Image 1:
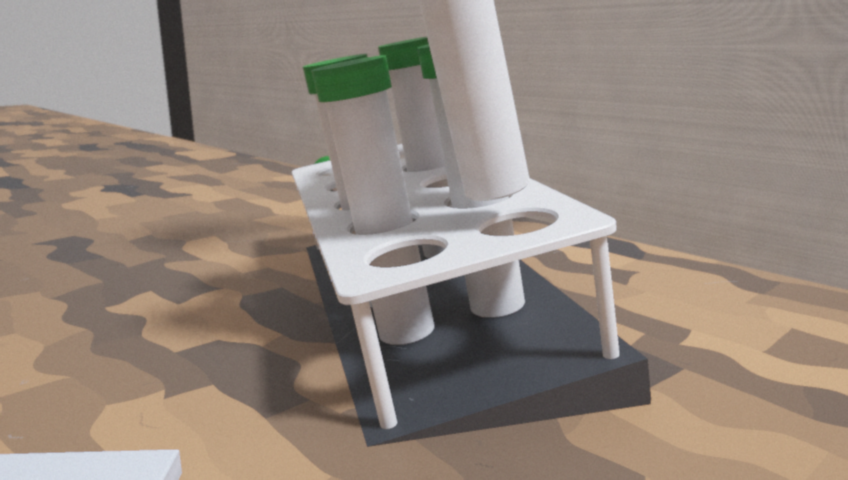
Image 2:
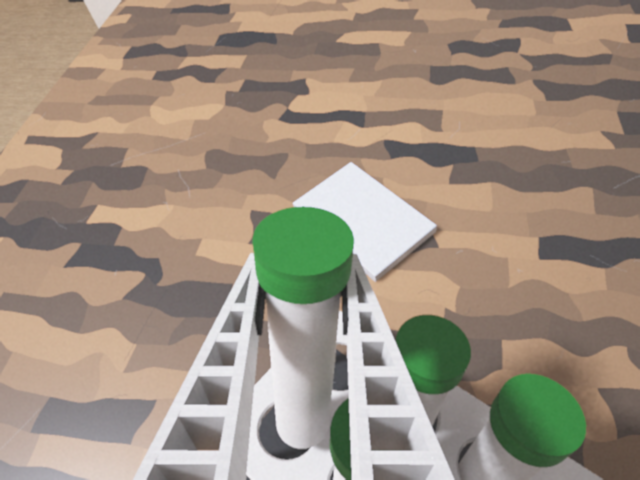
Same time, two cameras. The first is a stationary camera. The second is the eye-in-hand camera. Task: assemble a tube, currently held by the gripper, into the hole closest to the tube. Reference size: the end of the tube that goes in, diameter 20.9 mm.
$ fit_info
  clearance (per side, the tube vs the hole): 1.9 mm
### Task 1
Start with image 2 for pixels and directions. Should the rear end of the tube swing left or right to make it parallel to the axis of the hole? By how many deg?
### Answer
2° left
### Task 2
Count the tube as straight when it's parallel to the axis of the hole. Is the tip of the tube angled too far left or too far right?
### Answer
Too far left
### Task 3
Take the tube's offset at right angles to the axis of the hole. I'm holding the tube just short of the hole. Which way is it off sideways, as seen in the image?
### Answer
Right.
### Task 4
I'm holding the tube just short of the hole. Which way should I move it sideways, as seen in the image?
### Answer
Left.
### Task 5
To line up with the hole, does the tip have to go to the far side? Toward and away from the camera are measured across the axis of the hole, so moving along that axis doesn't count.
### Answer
yes
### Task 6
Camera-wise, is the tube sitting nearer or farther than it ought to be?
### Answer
nearer
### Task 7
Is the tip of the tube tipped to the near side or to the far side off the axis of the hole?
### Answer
near side
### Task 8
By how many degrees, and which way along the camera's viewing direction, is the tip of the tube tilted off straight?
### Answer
3° toward the camera
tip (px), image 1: (497, 189)
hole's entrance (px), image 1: (516, 221)
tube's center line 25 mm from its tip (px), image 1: (480, 114)
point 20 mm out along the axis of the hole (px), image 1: (507, 160)
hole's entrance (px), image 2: (288, 427)
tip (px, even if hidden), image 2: (302, 423)
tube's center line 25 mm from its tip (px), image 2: (303, 391)
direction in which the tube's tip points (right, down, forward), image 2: [-0.03, 0.73, 0.68]
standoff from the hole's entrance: 9.8 mm
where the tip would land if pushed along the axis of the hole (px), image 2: (303, 432)
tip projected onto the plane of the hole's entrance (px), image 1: (502, 218)
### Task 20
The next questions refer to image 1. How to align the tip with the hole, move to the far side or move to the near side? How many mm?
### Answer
5.1 mm to the near side
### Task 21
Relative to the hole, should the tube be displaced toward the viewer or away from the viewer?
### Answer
Toward the viewer
